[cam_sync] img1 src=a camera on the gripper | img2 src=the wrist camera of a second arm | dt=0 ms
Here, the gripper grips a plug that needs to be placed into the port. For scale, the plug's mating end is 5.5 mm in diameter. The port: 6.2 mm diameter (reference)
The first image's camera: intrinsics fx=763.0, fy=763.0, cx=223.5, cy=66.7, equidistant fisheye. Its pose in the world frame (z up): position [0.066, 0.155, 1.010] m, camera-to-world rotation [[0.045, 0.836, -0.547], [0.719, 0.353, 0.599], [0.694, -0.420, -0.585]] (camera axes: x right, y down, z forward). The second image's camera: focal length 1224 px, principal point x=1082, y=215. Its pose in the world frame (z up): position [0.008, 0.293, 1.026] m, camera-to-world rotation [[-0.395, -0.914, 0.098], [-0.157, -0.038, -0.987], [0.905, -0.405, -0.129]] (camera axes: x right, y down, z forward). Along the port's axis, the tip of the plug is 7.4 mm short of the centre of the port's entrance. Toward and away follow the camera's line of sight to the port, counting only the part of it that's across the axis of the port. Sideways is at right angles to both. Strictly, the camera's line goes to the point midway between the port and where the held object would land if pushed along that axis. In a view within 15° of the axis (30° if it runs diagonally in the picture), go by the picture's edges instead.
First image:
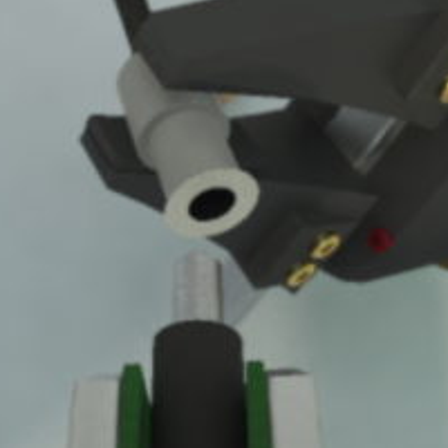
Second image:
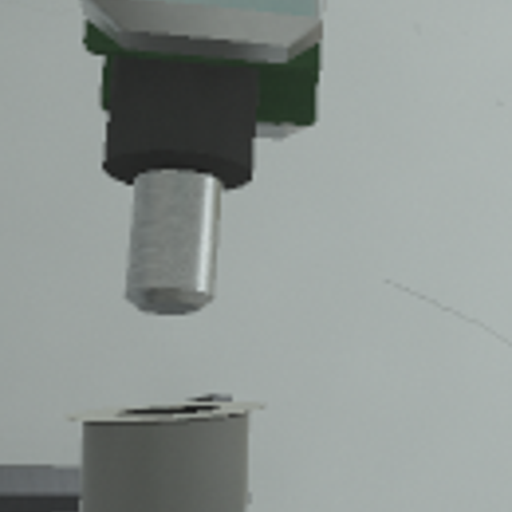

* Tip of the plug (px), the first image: x=197, y=261
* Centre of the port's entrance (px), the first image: x=212, y=204
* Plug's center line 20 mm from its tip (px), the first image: x=198, y=419
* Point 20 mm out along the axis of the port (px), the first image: x=270, y=338
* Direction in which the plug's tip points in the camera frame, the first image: [-0.03, -0.62, 0.78]
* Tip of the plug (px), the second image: x=169, y=308
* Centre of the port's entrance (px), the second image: x=168, y=411
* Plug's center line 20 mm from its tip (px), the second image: x=188, y=68
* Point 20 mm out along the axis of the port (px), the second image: x=177, y=138
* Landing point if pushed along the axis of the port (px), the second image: x=166, y=406
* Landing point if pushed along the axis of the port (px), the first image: x=179, y=215
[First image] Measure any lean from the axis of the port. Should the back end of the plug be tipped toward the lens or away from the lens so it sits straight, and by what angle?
Away from the lens, 4.5°
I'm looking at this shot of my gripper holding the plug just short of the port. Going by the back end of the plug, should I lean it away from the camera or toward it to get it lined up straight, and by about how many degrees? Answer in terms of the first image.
Away from the camera, 4.5°
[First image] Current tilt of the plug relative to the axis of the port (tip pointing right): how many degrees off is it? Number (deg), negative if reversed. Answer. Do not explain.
16.5
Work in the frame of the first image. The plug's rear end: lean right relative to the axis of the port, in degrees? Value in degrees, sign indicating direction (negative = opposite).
-16.5
